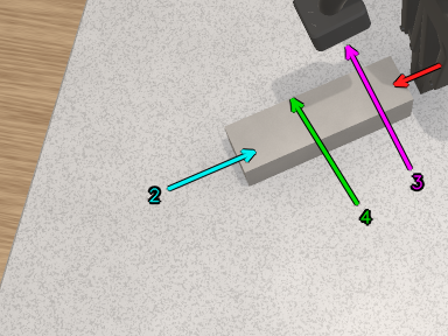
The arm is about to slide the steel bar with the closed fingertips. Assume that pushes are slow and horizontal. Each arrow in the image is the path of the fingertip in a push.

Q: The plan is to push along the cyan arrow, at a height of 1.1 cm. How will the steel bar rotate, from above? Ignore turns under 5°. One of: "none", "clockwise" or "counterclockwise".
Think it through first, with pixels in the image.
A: The push goes from [169, 188] to [253, 152].
In the image, it goes mostly right.
The center of mass is at [320, 121].
The push's line passes through the center of mass.
Pushing right, through the center of mass, slides it with almost no turn.
Answer: none
